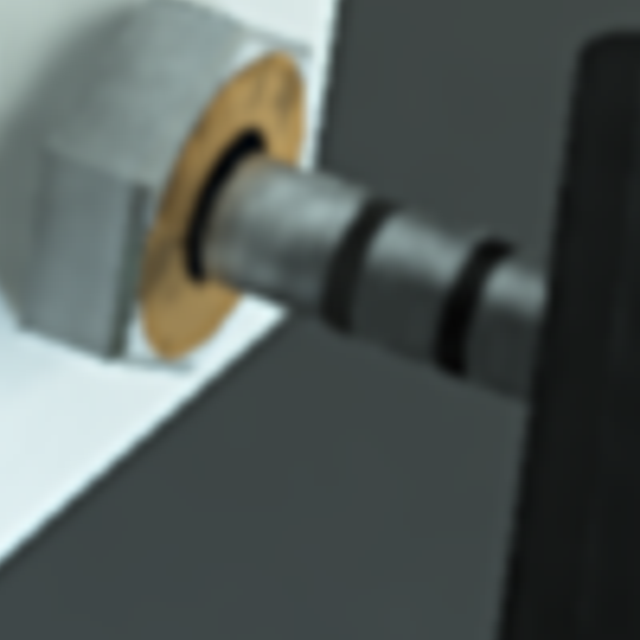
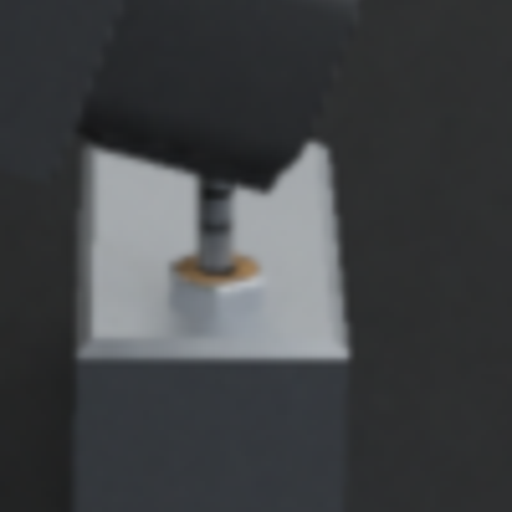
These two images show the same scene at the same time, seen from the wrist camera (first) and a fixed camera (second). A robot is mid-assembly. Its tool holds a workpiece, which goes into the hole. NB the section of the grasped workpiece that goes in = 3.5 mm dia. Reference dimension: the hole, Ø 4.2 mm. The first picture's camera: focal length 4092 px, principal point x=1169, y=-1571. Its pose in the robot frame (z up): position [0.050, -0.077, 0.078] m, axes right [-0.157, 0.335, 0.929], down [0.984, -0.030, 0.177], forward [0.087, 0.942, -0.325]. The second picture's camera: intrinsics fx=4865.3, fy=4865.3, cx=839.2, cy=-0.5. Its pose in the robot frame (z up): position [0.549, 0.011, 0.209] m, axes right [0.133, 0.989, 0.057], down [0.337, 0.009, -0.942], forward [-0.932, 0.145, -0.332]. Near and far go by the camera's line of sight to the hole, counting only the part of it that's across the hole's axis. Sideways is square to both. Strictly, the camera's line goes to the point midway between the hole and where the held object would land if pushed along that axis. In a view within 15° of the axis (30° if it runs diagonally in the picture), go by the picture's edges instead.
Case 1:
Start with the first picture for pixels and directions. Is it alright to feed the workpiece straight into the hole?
Yes. It's lined up and straight, so push it straight in.
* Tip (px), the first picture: x=224, y=212
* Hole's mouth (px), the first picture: x=225, y=203
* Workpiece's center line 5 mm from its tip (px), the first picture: x=381, y=272
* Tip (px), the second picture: x=214, y=267
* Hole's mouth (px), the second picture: x=217, y=268
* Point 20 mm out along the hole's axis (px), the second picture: x=220, y=74
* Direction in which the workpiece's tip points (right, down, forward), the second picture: [-0.05, 0.94, 0.33]
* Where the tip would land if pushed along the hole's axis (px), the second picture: x=214, y=268
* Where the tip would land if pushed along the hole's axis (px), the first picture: x=220, y=211
